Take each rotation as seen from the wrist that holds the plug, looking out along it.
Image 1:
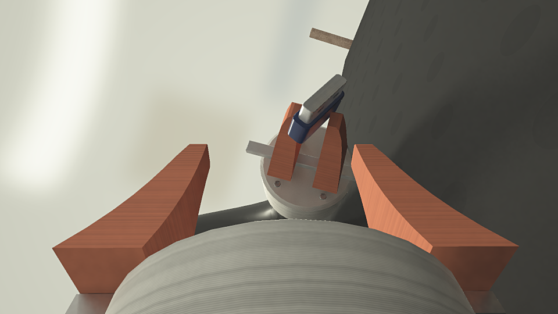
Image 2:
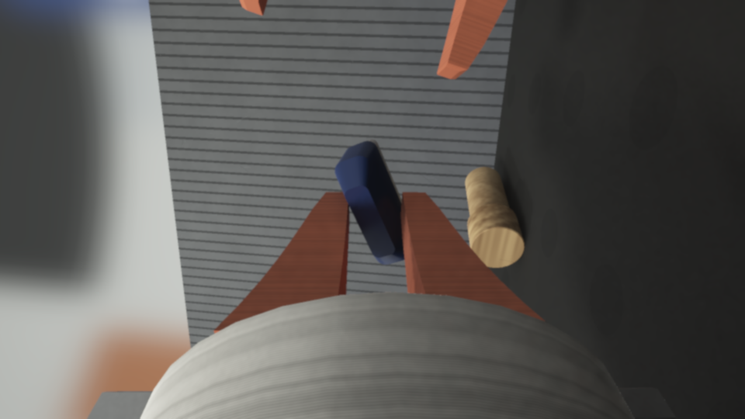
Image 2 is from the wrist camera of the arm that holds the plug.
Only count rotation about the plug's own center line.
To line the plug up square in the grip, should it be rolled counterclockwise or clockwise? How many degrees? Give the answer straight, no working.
Clockwise, 24 degrees

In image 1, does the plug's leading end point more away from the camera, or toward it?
Toward
